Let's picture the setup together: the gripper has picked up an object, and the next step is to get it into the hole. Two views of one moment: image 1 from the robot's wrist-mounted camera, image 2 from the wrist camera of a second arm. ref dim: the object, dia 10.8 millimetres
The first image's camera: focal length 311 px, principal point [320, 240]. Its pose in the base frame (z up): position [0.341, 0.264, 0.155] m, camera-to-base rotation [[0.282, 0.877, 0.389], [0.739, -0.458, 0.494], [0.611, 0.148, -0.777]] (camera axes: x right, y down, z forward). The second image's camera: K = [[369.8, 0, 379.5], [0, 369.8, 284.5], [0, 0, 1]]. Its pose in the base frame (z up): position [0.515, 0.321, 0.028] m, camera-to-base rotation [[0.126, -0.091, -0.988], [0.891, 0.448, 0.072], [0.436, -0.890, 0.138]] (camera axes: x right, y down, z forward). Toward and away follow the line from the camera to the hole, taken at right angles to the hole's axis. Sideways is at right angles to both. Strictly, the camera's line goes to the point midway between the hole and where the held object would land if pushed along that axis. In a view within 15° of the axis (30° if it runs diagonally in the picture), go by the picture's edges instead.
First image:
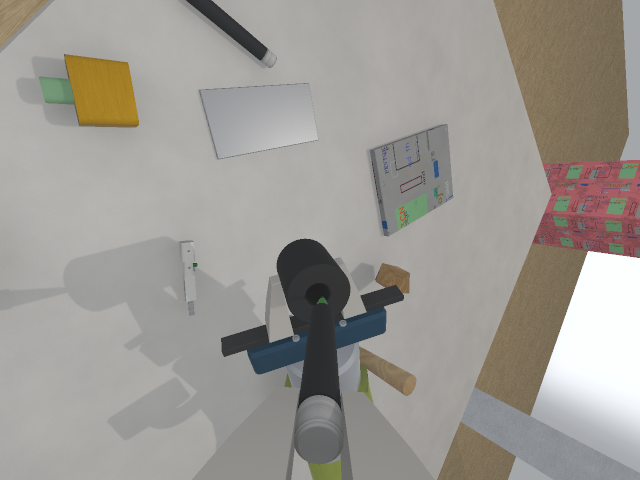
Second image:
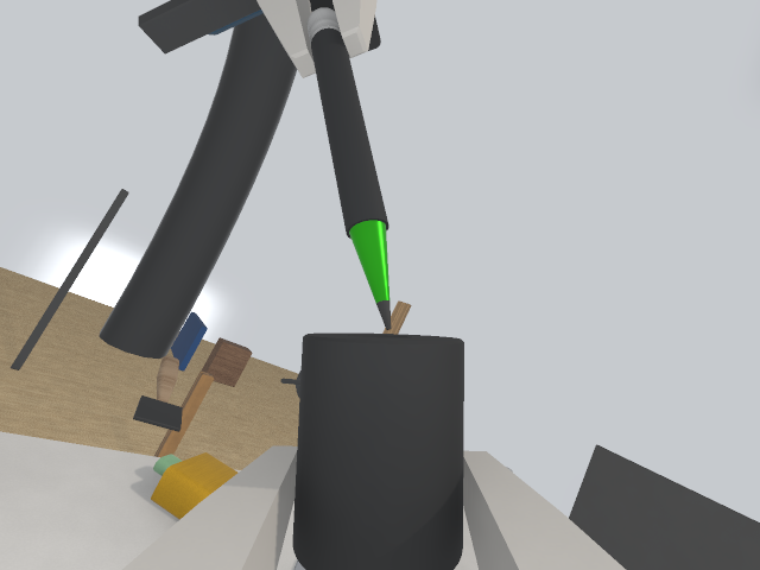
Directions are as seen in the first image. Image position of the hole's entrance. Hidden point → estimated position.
[318, 295]
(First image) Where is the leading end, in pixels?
[322, 296]
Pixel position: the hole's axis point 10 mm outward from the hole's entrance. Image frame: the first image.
[322, 304]
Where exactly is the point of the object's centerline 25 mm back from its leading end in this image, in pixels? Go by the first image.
[322, 313]
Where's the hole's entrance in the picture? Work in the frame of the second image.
[379, 336]
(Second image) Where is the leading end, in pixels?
[388, 329]
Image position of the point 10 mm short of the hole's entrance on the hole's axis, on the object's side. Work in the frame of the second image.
[381, 292]
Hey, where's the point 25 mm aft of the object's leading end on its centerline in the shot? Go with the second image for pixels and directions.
[368, 232]
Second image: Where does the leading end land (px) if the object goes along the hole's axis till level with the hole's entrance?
[388, 336]
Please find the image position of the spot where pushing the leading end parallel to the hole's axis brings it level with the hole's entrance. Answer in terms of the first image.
[321, 295]
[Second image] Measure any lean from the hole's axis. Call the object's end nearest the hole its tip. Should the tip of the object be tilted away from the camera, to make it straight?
Yes
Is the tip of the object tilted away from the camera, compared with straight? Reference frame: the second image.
No
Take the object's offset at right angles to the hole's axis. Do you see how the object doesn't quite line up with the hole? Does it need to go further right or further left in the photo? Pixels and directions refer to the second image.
It needs to go further left.
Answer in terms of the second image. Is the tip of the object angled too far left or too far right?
Too far right
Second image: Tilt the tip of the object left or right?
Left
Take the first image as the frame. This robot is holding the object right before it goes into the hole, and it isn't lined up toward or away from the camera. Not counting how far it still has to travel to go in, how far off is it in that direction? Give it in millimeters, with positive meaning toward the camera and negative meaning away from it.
-1 mm
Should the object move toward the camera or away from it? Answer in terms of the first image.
toward
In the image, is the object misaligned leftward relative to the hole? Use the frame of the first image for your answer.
No
